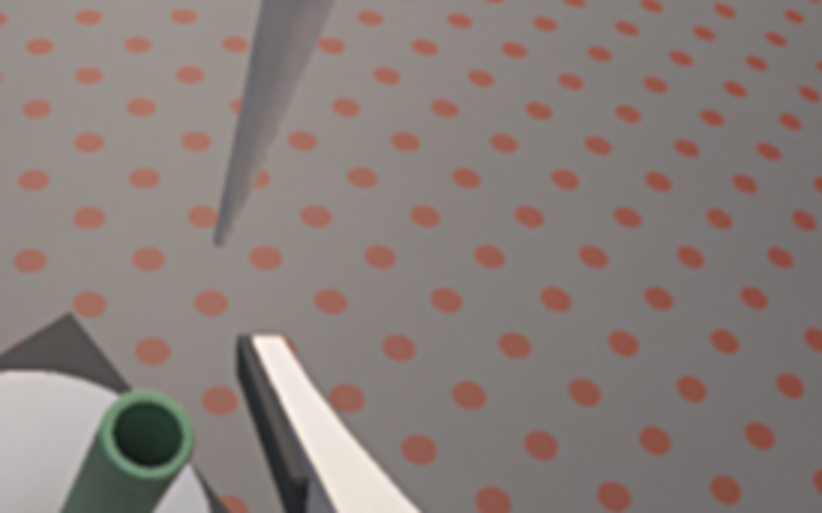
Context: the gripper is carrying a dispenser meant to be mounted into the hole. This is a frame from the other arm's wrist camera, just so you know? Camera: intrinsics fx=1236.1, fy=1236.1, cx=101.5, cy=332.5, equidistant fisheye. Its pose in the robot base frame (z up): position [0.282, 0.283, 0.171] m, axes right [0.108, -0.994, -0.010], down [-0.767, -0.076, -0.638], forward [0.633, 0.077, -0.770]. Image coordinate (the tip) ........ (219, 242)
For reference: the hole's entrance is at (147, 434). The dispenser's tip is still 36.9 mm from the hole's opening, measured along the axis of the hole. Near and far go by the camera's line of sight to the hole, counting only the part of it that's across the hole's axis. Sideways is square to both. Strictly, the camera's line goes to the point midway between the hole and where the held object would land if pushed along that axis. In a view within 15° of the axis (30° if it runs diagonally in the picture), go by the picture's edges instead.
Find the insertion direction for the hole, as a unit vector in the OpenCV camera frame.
[-0.17, 0.44, 0.88]
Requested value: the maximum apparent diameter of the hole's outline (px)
74
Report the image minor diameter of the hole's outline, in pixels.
67
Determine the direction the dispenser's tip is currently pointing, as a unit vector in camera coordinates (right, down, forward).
[-0.17, 0.68, 0.71]
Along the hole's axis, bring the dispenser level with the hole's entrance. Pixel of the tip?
(143, 395)
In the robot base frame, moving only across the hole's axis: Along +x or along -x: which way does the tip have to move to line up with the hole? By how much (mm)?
5 mm -x
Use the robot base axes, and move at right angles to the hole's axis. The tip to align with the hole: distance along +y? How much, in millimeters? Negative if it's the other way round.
-1
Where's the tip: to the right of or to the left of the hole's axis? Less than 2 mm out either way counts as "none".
left
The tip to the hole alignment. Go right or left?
right
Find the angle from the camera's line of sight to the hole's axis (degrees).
24.8
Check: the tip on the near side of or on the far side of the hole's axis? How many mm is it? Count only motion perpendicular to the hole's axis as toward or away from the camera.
4 mm to the far side
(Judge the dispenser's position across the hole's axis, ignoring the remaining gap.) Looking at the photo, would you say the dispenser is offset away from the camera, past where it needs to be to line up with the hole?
Yes
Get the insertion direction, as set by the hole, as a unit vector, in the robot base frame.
[0.20, 0.20, -0.96]
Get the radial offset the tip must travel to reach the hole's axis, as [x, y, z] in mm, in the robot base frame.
[-4.9, -1.0, -1.3]
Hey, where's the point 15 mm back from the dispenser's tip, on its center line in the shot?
(259, 119)
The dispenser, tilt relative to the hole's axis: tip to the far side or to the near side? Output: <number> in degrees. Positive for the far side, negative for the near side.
-15.5
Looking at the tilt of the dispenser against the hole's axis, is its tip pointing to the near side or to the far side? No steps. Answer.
near side
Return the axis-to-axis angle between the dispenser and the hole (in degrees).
16.9
